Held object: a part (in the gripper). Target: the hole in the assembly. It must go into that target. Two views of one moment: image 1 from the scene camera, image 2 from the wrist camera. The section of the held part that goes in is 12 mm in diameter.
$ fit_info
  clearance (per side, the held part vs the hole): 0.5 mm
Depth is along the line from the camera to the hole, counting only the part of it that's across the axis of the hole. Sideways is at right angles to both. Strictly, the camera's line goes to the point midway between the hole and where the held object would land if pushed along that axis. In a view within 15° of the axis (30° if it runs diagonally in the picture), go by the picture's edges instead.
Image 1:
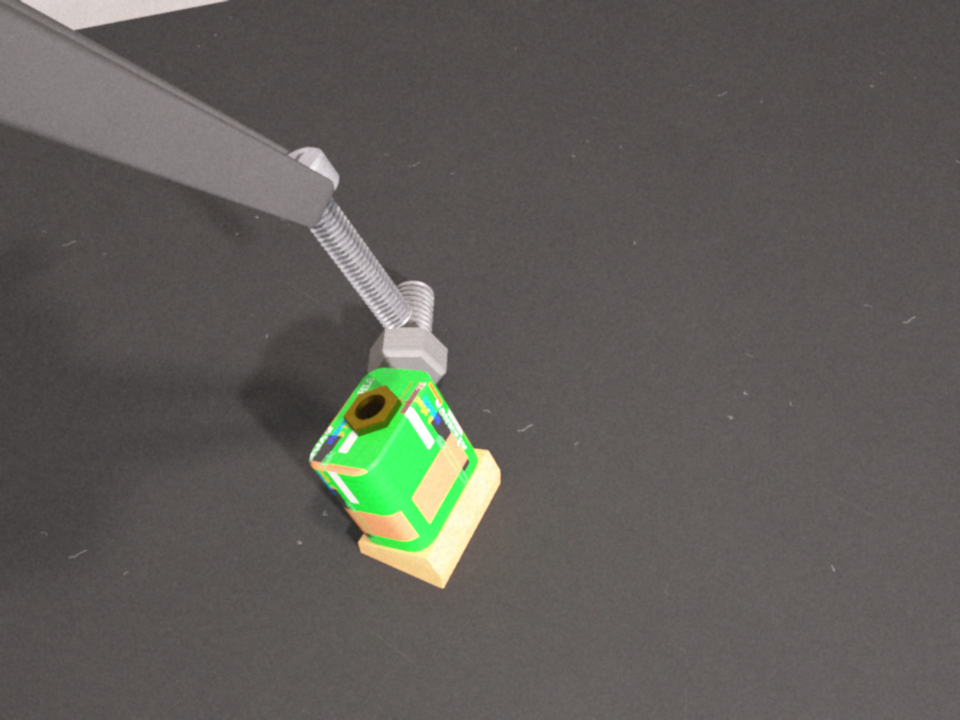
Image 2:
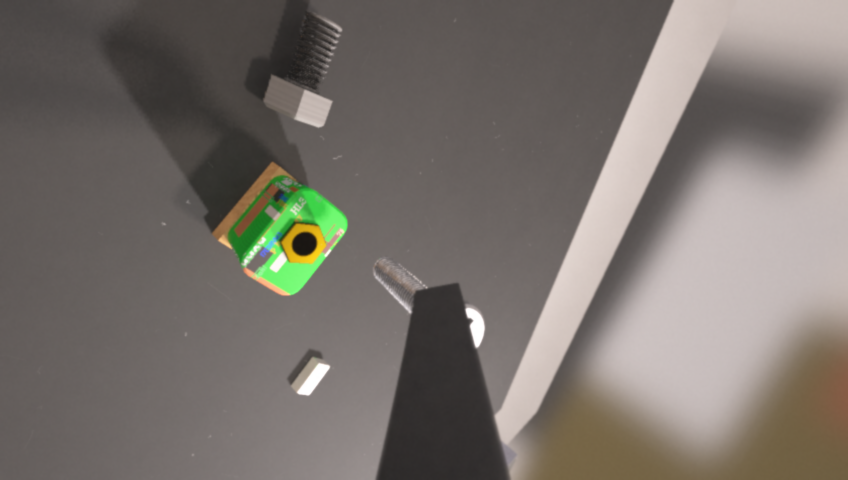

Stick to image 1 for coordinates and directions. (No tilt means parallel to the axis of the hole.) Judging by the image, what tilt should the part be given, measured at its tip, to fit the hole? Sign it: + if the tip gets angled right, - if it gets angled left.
-5°
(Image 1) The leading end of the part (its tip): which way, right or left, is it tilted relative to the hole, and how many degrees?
Right, 5°
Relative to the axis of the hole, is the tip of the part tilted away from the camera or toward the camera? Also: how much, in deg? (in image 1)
0°
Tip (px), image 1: (398, 318)
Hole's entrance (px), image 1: (370, 406)
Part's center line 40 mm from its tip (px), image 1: (334, 232)
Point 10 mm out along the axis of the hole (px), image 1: (357, 388)
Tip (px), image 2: (384, 268)
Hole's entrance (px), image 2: (304, 244)
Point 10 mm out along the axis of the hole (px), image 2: (310, 249)
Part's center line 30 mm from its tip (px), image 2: (412, 293)
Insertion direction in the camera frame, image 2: [-0.52, -0.26, 0.81]
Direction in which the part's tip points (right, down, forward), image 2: [-0.46, -0.29, 0.84]
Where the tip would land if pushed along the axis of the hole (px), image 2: (356, 248)
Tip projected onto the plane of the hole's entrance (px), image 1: (437, 384)
